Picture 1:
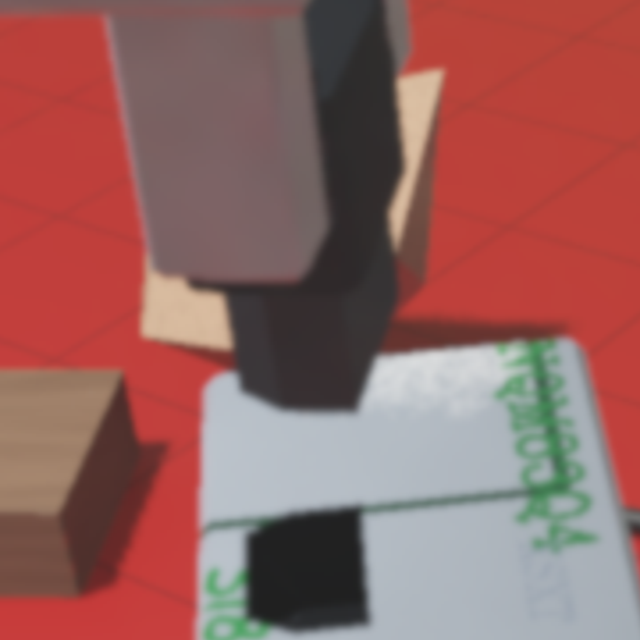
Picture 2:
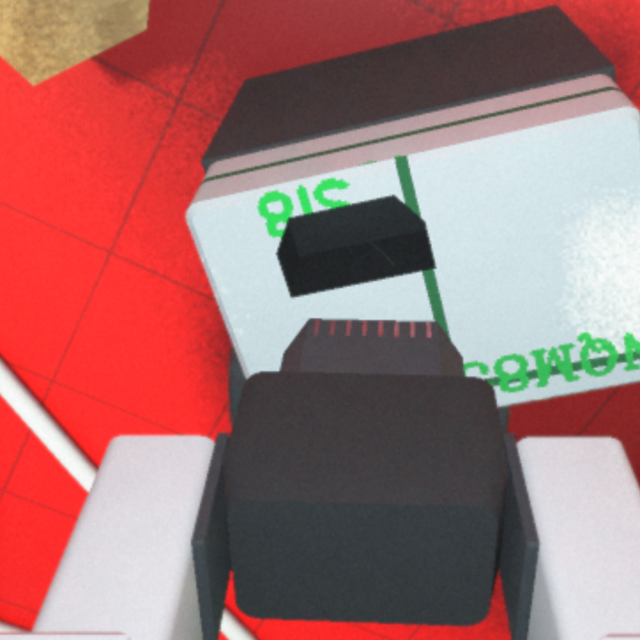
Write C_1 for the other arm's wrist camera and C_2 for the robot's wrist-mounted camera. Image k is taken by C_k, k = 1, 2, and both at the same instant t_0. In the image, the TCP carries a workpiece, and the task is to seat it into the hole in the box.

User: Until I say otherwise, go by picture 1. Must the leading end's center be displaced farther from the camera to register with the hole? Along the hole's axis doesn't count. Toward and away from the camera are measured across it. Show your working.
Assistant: Picture 1: leading end at (319, 353), hole at (305, 569)
Picture 2: leading end at (372, 362), hole at (352, 245)
Let g be the gap along the axis, d the offset away from picture 1's camera, and s the offset to the right in picture 1
s ≈ 4.8 mm
In picture 1 it looks 21.9 mm out along the axis: 0.82 g + 0.57 d - 0.01 s = 21.9
In picture 2 it looks 3.8 mm across the axis (right is positive): 0.93 d + 0.36 s = 3.8
Solving: g = 25.2 mm, d = 2.2 mm
Answer: no

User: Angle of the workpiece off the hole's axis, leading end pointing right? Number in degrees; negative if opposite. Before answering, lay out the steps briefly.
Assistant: Leading end at (319, 353)
10 mm back along its center line: (306, 267)
If it were straight, that would be at (307, 266)
The difference has a component of 0.9 px left
At about 9.89 px/mm, that's 0.9 / 9.89 = 0.1 mm
Its tail end leans asin(0.1 / 10) = 1° that way, so its leading end points right
Answer: 1

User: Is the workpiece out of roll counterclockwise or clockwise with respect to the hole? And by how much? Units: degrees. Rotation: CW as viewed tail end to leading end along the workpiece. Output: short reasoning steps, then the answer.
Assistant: Across its leading end, its midline runs from (258, 352) to (380, 355)
Matched to the hole, that would run from (256, 360) to (381, 347)
So it's rolled about 14° clockwise
Answer: clockwise, 14 degrees
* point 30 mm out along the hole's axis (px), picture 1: (268, 329)
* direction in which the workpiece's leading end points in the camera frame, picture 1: [0.07, 0.73, 0.68]
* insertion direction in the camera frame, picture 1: [0.06, 0.75, 0.66]
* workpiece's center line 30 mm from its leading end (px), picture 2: (363, 540)
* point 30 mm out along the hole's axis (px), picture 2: (343, 357)
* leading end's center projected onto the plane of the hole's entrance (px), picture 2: (374, 268)
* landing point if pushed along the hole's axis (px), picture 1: (346, 551)

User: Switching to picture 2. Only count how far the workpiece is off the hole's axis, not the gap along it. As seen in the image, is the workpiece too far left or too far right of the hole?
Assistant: Too far right

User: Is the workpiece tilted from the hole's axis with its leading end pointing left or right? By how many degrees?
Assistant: right, 1 degree
